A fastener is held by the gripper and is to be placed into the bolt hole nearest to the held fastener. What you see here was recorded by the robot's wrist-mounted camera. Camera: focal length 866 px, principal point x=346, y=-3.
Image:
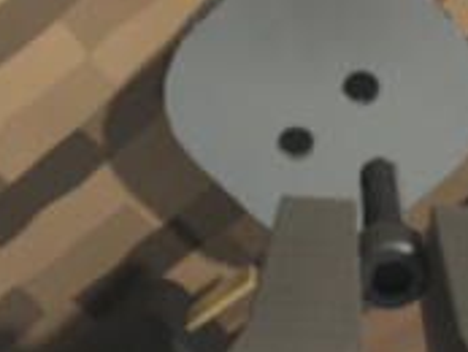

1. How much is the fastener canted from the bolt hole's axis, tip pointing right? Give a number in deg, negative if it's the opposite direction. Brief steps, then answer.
Tip at x=379, y=174
20 mm back along its center line: x=387, y=249
If it were straight, that would be at x=395, y=250
The difference has a component of 7.7 px left
At about 7.97 px/mm, that's 7.7 / 7.97 = 1.0 mm
Its rear end leans asin(1.0 / 20) = 3° that way, so its tip points right
Final answer: +3
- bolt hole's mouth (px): x=360, y=88
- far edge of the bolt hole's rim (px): x=364, y=105
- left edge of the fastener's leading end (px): x=360, y=178
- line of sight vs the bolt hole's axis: 23°
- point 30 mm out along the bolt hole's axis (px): x=377, y=163
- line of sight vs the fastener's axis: 28°
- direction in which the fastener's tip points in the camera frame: [-0.02, -0.28, 0.96]
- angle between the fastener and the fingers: 0°
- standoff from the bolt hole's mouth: 34.1 mm
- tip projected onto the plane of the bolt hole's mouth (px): x=360, y=86
